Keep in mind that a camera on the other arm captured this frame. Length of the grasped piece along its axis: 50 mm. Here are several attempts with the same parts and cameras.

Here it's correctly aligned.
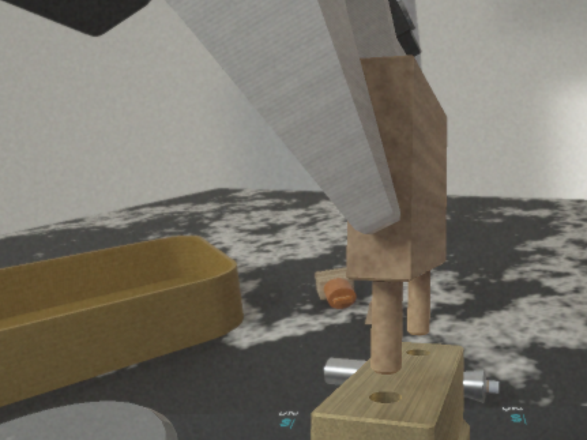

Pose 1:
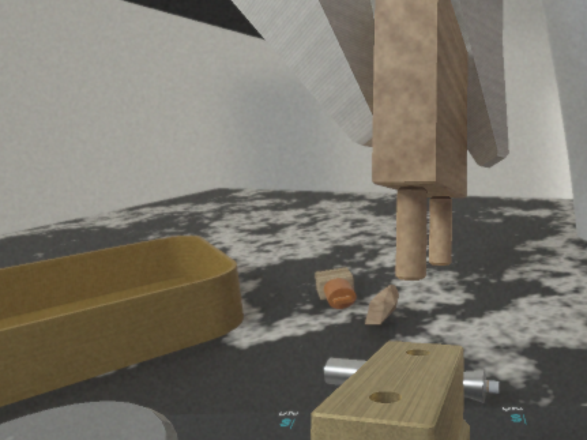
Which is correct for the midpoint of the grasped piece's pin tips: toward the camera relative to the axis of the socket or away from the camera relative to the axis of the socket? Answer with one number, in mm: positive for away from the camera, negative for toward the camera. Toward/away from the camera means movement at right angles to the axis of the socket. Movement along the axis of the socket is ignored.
-0.2
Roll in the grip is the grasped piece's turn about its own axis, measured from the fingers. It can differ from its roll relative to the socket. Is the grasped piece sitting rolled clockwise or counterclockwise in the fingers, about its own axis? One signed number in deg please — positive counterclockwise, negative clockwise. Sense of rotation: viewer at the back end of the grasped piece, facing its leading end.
28
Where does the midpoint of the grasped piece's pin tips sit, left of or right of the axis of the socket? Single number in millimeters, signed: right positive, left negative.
4.2
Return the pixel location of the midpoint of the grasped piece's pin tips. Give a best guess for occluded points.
[427, 270]
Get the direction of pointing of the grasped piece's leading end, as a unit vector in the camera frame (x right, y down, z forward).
[-0.01, 1.00, -0.06]

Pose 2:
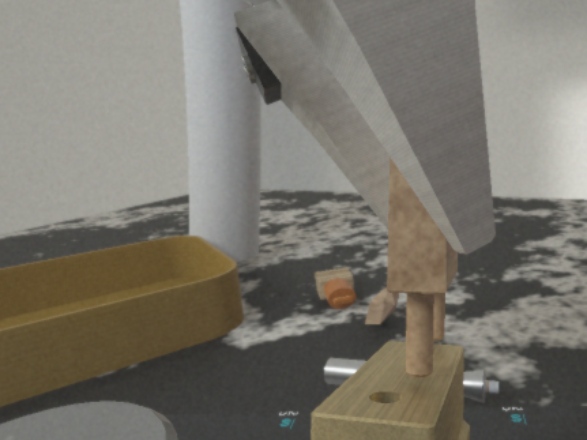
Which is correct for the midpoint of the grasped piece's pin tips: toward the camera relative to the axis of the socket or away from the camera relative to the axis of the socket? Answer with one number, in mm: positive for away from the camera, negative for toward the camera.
9.4
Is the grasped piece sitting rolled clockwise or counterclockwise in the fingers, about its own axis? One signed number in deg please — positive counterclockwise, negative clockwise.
-23
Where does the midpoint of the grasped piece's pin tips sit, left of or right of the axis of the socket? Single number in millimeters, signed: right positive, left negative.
4.7
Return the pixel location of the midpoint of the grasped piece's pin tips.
[427, 353]
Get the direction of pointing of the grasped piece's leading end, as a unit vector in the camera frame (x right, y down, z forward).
[-0.02, 1.00, -0.07]
